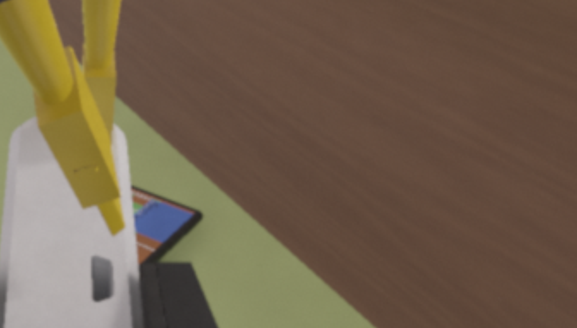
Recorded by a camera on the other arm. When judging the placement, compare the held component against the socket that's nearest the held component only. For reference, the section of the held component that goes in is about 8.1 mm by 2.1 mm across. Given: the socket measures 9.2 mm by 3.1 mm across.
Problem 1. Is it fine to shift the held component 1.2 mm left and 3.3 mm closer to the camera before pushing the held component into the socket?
Not yet. Tilt the held component's rear end 19 degrees right and 13 degrees farther from the camera, pivoting on its leading end. Turn it 5 degrees clockwise, as seen from its rear end. Then make that move, and push it straight in.
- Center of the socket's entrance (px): (102, 278)
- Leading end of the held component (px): (115, 212)
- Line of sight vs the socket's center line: 44 degrees
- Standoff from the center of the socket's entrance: 9.4 mm
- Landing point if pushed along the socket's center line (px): (111, 262)
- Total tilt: 23 degrees
